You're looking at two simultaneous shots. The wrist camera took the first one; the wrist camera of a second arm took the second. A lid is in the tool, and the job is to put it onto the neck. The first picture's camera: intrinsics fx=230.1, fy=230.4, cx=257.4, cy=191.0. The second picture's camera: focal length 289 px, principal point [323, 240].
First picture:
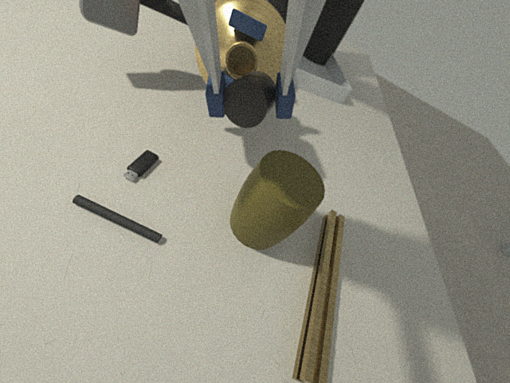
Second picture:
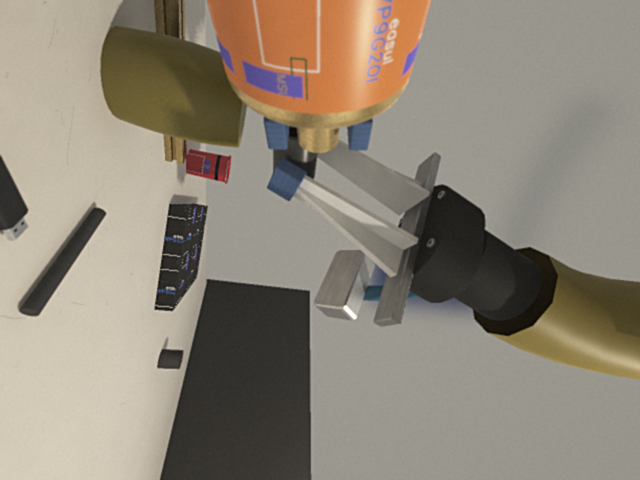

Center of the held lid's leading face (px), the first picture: [257, 93]
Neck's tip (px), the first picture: [241, 62]
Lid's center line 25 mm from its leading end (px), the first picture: [244, 104]
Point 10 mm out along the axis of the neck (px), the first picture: [241, 64]
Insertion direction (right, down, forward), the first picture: [-0.02, -0.59, 0.81]
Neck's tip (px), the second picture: [318, 139]
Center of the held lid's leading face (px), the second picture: [296, 129]
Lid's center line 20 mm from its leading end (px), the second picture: [294, 164]
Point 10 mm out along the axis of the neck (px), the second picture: [318, 155]
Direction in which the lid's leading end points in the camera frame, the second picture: [0.12, -0.72, -0.69]
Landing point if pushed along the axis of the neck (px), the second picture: [296, 119]
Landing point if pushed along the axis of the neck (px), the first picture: [257, 91]
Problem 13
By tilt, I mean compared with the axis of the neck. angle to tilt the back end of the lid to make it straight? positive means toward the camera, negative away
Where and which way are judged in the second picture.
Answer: -15°
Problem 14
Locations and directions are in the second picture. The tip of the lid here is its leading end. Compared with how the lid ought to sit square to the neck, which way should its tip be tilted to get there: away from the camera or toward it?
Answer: Toward it
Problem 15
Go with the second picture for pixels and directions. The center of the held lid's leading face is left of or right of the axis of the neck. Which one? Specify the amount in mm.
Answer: Left, 10 mm
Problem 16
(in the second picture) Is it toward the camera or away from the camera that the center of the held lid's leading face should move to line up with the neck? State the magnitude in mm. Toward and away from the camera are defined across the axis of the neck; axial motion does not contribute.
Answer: Toward, 15 mm
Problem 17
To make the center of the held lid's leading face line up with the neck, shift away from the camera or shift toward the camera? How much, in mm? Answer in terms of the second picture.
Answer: Toward, 15 mm
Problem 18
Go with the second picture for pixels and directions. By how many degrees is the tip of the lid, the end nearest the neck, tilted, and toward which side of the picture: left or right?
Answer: 7° to the right
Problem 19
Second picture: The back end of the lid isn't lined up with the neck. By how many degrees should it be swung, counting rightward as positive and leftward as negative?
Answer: +7°
